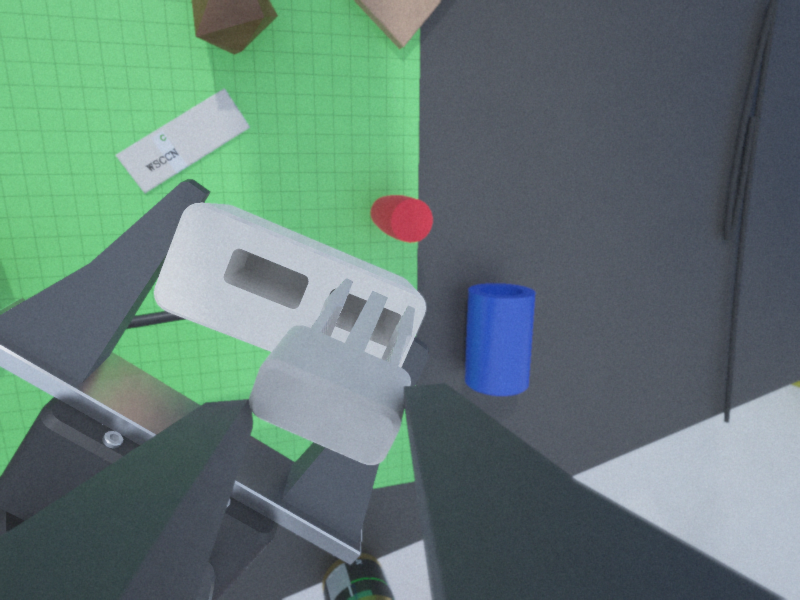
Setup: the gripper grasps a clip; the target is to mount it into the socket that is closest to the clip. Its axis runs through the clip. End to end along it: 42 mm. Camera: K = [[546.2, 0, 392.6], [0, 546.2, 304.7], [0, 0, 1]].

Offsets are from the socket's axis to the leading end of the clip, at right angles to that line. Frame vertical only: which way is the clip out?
Toward the top

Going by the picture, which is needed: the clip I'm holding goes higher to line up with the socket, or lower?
lower

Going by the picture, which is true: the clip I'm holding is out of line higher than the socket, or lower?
higher

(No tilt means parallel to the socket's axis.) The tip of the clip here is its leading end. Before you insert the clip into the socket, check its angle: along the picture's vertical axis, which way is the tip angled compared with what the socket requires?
Up

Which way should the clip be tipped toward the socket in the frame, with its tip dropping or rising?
dropping

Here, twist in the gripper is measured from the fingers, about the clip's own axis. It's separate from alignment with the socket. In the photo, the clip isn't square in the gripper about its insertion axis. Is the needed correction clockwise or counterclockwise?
Counterclockwise

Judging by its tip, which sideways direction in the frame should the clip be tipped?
Left

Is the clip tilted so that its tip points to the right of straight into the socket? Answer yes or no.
yes

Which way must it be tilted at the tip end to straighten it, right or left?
left

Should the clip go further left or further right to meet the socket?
left
